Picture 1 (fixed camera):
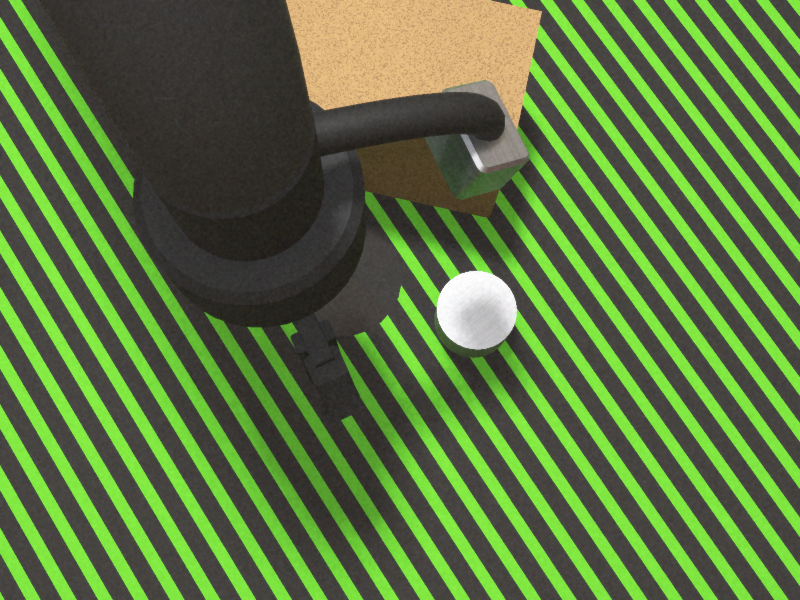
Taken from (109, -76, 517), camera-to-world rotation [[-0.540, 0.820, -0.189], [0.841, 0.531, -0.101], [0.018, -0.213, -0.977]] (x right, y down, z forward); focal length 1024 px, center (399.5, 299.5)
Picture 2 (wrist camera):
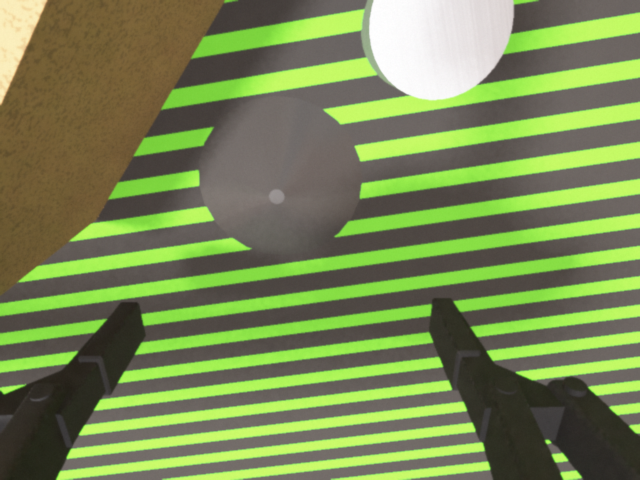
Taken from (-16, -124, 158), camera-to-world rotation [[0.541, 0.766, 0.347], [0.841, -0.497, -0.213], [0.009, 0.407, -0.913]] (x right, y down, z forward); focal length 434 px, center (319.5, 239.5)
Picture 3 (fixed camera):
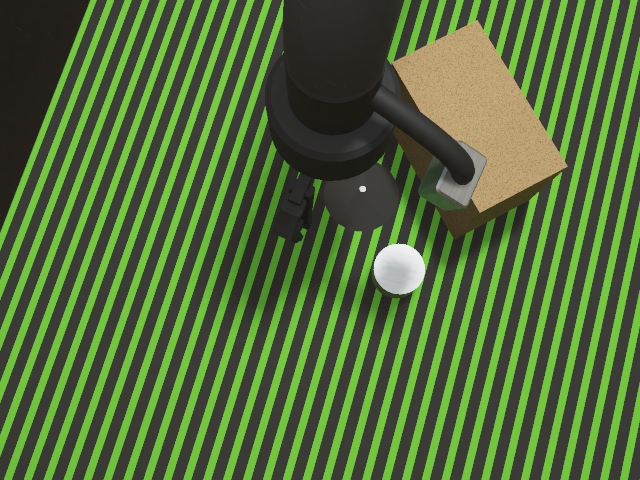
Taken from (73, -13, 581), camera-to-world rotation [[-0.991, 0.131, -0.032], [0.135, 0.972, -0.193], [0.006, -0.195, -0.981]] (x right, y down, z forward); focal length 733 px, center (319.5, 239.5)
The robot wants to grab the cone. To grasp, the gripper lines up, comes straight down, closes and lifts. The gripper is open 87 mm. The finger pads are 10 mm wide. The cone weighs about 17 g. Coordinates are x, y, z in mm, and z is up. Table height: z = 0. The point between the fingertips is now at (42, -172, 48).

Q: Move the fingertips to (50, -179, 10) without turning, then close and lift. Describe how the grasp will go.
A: The fingers miss it, and close on air.

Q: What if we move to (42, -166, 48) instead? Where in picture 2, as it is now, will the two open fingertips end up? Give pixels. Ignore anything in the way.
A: (158, 309) and (448, 305)
